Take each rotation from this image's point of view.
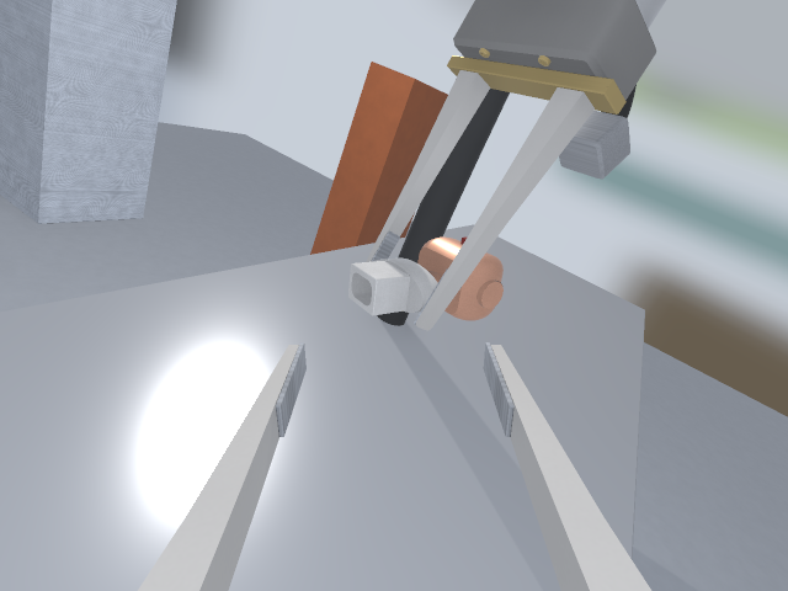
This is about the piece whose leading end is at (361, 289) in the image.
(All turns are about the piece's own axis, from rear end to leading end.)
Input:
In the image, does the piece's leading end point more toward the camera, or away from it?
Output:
toward

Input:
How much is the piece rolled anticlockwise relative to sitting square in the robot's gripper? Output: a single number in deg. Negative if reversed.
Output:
+5
